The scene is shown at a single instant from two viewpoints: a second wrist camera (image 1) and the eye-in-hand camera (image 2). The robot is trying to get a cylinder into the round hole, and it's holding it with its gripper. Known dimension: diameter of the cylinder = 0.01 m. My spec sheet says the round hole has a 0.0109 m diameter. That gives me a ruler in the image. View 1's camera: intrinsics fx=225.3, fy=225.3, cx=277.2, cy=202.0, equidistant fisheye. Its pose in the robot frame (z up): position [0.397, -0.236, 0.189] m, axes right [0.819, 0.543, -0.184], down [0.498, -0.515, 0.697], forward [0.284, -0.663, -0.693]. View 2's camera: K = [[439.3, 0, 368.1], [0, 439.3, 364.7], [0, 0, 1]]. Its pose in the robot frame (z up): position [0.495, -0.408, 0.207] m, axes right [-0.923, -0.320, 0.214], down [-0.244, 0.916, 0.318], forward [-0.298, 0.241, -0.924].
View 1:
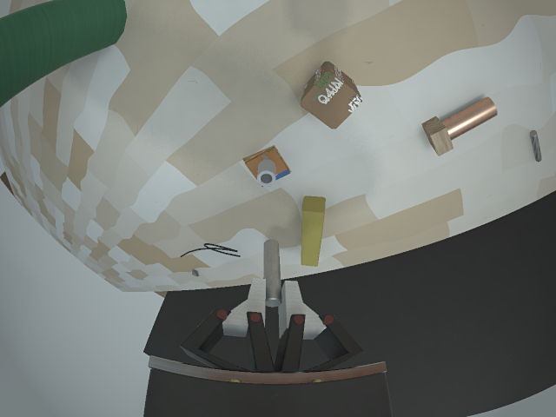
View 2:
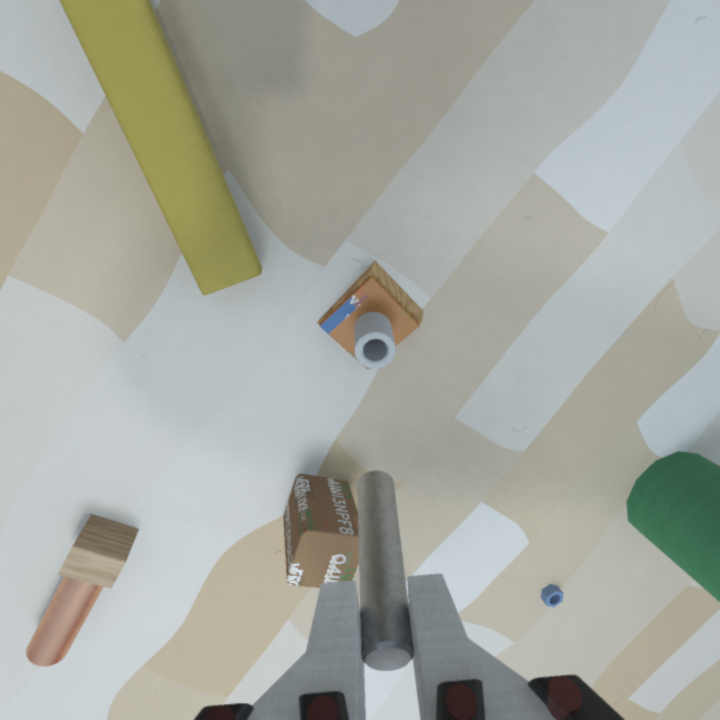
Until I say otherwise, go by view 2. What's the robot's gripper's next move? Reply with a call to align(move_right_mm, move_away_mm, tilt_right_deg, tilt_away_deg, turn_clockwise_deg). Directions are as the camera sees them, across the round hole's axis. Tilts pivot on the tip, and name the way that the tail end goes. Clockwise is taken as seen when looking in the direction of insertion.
align(4.3, 0.0, 0, -2, 0)

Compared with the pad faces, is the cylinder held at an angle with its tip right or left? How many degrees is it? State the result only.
Right, 0.6°
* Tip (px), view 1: [271, 243]
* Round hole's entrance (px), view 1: [266, 179]
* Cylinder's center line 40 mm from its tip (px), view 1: [272, 295]
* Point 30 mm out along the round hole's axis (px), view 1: [265, 198]
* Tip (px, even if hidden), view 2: [375, 481]
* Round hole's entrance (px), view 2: [375, 351]
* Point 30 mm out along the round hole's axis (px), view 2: [379, 387]
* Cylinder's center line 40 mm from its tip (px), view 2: [386, 632]
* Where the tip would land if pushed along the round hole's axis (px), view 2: [365, 352]
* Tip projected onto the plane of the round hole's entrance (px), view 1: [271, 179]

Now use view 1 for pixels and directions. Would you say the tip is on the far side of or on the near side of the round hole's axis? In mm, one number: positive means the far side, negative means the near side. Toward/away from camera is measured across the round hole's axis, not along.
+0.5

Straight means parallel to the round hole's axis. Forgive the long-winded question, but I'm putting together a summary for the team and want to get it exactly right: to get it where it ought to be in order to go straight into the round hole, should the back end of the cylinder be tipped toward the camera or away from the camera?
Away

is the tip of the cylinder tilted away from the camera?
yes
